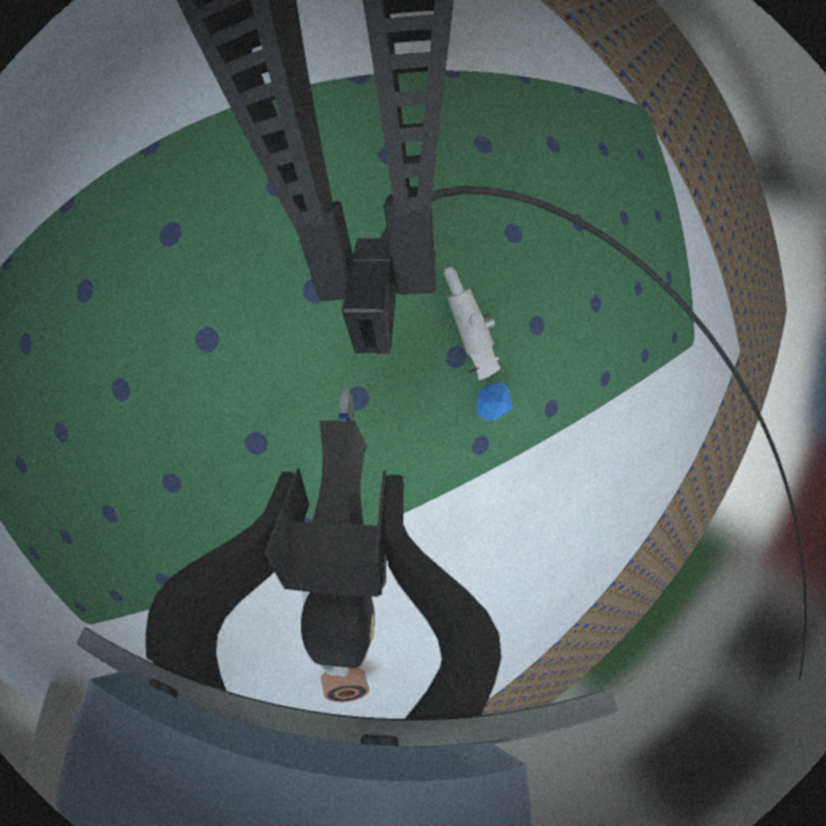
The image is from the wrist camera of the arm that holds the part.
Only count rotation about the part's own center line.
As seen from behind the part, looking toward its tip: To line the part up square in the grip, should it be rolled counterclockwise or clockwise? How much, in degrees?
0°
